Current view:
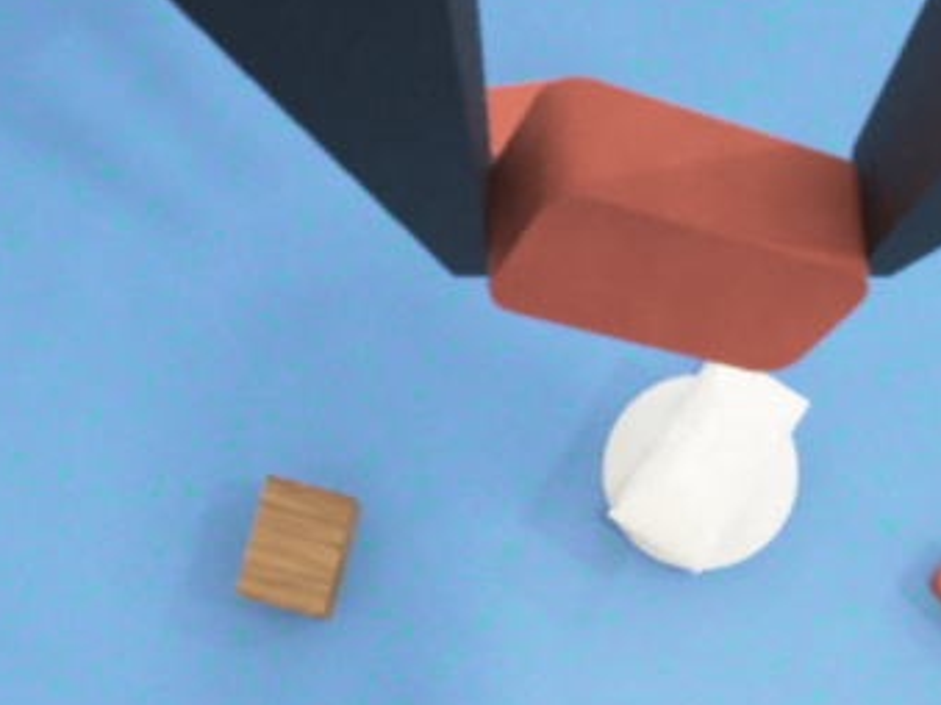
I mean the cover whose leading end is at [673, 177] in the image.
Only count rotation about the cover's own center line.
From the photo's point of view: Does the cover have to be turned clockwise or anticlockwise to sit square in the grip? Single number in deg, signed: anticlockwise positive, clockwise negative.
24.1
